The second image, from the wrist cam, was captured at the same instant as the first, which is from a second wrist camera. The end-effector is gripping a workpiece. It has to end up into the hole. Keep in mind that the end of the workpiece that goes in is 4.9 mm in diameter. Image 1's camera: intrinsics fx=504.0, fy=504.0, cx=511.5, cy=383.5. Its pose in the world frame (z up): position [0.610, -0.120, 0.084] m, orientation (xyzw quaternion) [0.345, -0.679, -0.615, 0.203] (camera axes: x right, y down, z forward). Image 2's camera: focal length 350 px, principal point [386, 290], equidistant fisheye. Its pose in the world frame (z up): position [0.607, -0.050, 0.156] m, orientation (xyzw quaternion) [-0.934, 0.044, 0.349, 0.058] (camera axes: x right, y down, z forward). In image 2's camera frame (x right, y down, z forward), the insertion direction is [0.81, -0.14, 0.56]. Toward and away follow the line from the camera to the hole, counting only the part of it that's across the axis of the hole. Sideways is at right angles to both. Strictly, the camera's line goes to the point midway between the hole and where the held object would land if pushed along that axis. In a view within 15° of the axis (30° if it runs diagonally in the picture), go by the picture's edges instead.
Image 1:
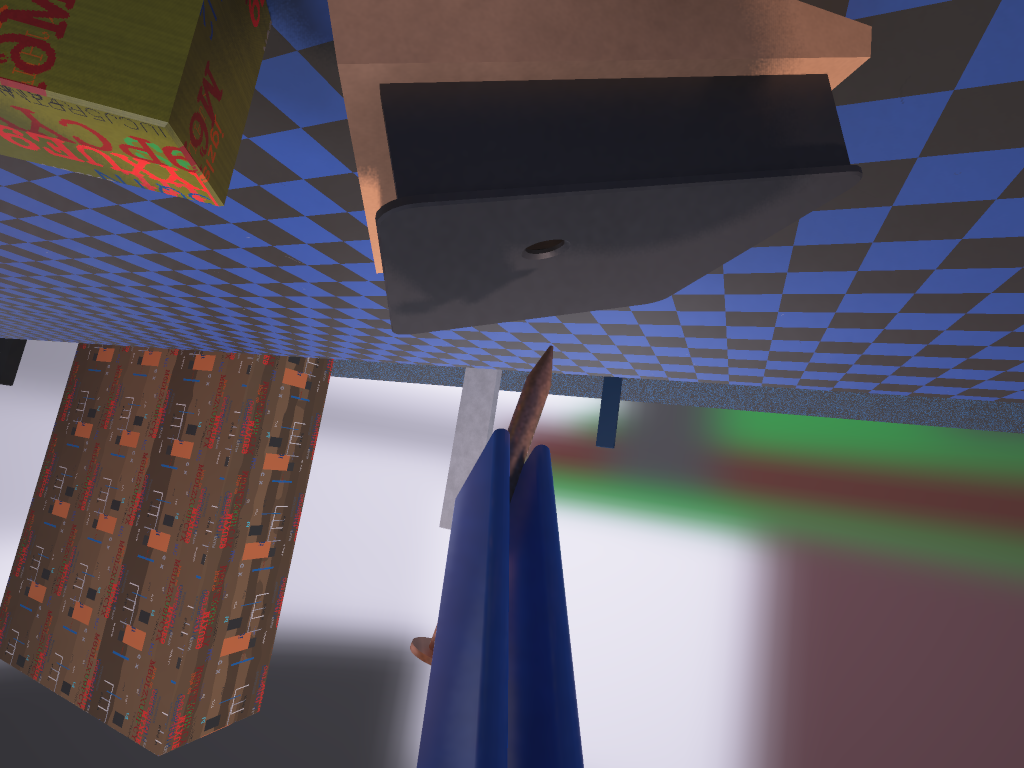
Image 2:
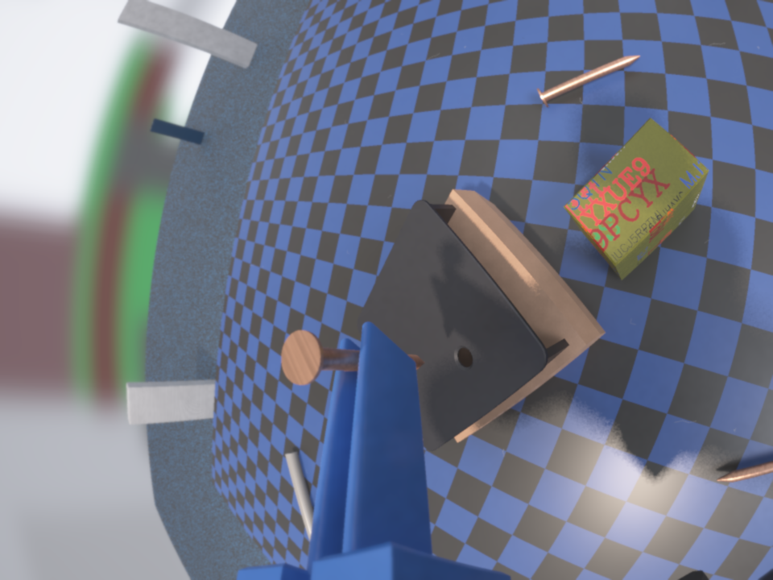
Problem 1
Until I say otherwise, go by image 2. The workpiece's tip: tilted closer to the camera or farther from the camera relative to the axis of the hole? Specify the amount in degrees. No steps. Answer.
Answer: 30 degrees farther
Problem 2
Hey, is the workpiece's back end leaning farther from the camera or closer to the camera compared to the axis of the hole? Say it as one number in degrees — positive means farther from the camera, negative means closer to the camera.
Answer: -30
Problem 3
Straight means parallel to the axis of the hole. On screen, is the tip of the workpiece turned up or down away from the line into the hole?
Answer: down
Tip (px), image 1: [551, 346]
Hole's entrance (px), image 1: [545, 250]
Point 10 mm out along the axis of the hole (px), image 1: [555, 301]
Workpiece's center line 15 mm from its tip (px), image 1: [525, 419]
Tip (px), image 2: [423, 362]
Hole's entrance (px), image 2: [463, 358]
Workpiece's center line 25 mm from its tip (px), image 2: [385, 361]
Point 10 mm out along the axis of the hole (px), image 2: [443, 365]
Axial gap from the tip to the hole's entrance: 18 mm
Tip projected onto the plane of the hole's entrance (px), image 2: [460, 349]
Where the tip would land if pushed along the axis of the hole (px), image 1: [534, 257]
